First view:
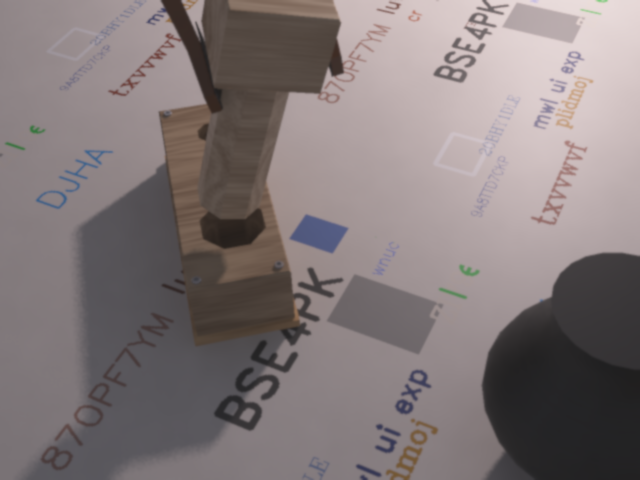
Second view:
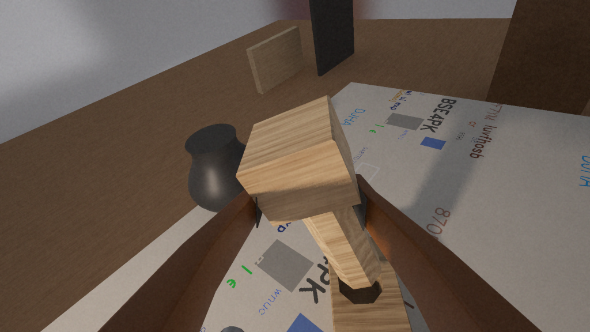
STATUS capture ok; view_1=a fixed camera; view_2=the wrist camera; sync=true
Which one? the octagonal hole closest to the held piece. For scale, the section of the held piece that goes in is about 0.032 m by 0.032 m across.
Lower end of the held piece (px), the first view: [228, 196]
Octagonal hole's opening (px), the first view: [232, 224]
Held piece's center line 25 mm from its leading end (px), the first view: [236, 163]
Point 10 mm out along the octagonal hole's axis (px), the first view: [230, 211]
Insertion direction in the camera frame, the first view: [0.02, 0.67, 0.74]
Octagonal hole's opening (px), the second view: [359, 281]
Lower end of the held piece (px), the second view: [359, 267]
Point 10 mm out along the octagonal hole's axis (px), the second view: [359, 275]
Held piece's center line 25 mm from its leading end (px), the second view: [349, 249]
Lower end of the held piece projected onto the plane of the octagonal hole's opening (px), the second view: [359, 280]
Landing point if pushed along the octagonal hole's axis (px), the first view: [232, 224]
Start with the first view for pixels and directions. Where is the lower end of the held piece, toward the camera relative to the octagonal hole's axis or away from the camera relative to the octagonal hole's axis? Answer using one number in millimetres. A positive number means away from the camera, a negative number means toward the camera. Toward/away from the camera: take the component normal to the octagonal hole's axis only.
-0.5
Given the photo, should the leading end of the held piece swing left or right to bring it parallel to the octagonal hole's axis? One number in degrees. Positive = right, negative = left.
15
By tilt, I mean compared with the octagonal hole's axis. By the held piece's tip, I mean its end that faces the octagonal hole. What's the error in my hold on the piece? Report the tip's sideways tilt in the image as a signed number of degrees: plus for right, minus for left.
-15°
